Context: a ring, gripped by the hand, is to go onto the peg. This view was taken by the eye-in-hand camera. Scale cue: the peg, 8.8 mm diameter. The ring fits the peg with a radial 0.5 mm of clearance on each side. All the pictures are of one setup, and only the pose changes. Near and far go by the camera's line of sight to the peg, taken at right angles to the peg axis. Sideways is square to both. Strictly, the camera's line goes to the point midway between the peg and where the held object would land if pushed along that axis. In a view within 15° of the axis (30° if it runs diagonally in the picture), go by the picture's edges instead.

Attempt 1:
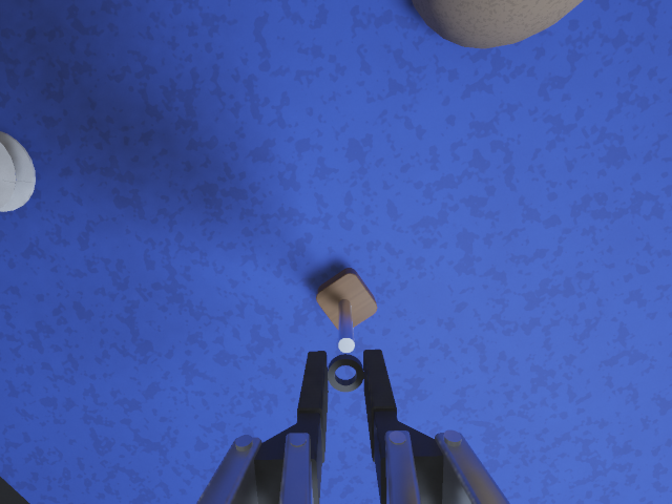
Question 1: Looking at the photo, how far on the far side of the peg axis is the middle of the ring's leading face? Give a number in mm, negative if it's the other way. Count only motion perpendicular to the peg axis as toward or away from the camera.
-2.8
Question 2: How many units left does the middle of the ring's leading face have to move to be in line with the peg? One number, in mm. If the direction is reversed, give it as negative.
-1.0
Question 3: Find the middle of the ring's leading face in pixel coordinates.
(345, 370)

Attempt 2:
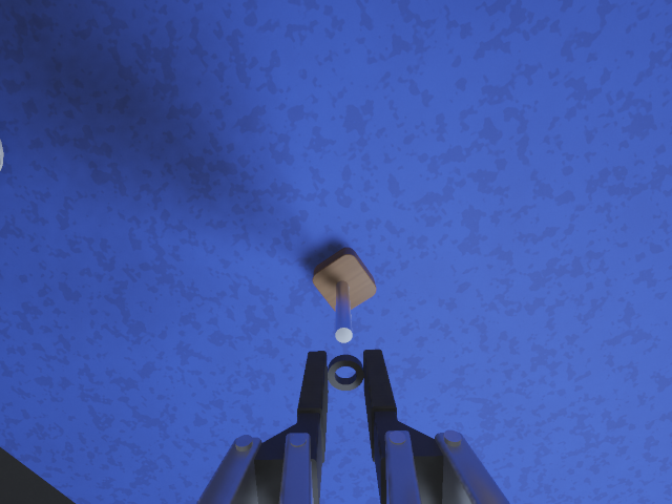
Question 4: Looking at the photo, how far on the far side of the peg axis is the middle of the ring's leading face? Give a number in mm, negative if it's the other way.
+3.8
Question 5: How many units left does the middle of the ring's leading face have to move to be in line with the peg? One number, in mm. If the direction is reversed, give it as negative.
+0.3
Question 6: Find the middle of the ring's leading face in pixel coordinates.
(345, 369)

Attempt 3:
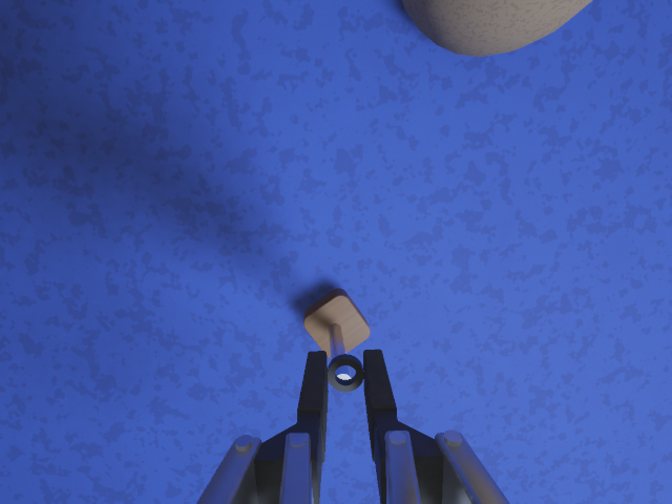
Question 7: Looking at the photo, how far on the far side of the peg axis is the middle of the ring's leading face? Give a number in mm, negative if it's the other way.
-9.6
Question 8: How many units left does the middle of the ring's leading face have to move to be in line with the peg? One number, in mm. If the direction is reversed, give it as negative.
+2.2
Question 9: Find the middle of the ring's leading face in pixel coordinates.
(345, 370)

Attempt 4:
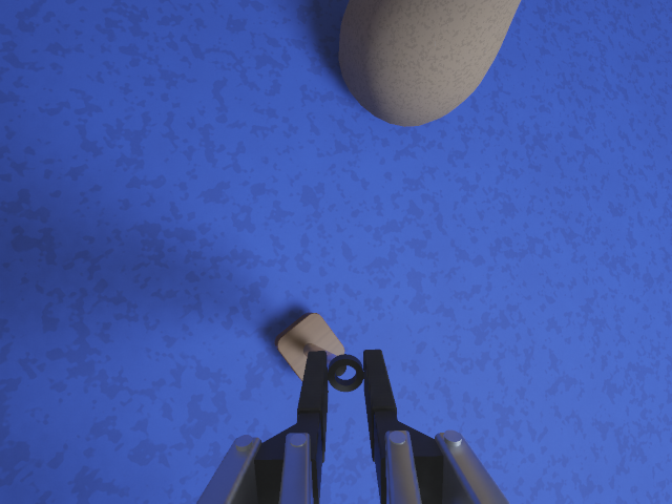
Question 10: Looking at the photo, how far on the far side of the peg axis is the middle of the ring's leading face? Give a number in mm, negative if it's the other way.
+1.8
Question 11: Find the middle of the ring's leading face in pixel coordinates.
(345, 370)

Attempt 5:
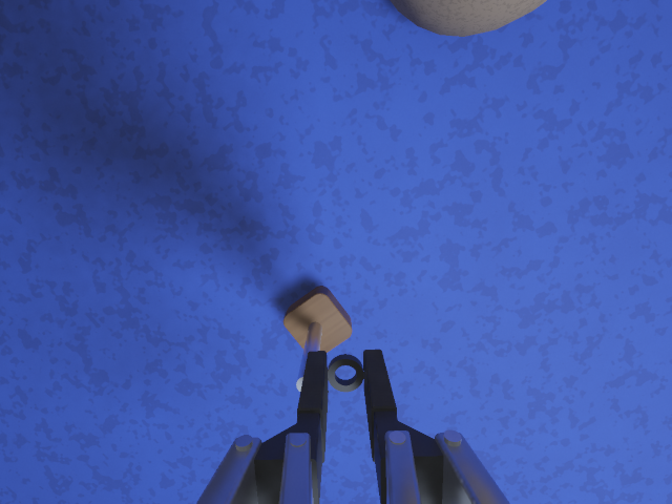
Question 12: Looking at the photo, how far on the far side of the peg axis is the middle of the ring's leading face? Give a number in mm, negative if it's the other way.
-9.8
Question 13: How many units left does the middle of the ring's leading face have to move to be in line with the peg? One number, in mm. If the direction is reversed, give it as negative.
+17.5
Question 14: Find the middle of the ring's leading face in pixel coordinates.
(345, 370)

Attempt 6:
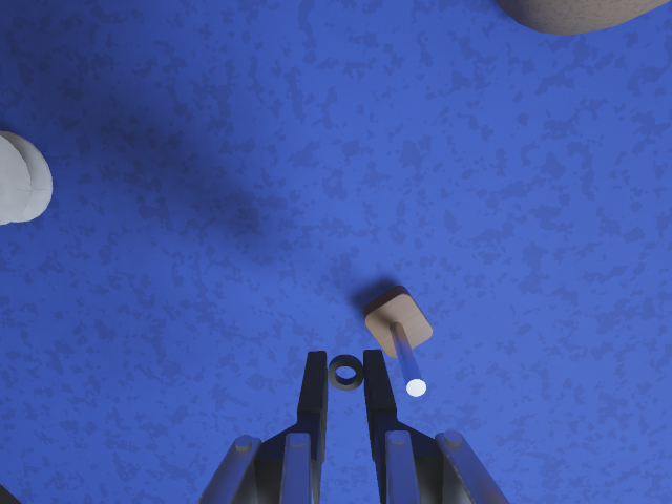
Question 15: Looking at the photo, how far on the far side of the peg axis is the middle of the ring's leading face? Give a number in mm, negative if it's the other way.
-15.8
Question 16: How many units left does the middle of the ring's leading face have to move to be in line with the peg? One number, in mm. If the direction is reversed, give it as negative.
-30.0
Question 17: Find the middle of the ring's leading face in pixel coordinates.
(346, 369)

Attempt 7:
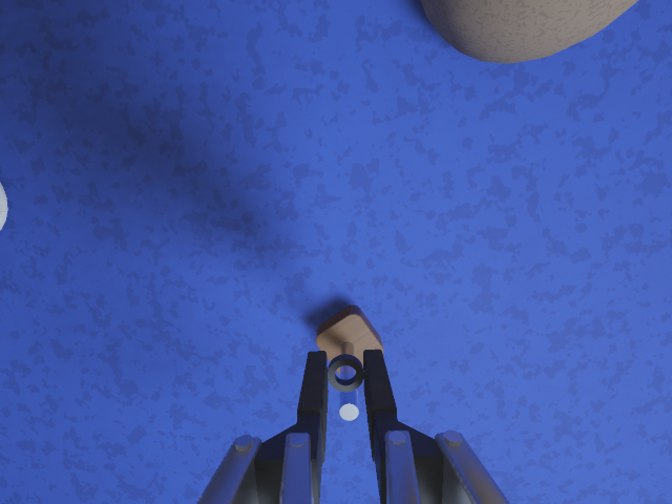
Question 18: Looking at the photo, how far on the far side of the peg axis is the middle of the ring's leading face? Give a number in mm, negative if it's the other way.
-21.7
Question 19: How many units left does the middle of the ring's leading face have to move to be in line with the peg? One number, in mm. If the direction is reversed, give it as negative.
-1.3
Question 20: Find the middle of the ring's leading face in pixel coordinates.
(345, 370)

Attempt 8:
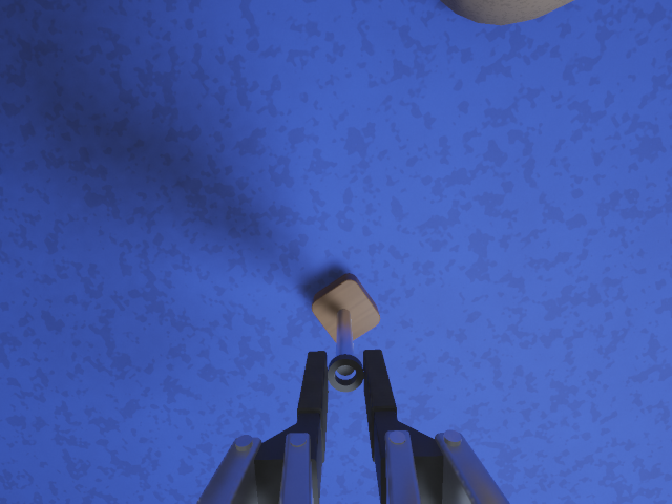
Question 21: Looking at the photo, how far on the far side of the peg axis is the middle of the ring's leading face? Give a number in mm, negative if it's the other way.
0.0
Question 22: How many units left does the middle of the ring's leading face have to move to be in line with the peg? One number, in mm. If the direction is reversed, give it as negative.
0.0
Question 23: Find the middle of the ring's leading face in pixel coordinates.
(345, 370)
